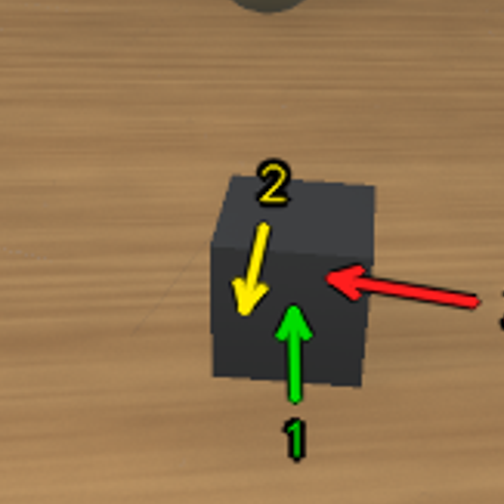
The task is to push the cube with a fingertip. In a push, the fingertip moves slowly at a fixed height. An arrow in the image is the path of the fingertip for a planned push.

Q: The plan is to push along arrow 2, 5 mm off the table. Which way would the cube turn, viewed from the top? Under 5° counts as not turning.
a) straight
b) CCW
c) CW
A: b
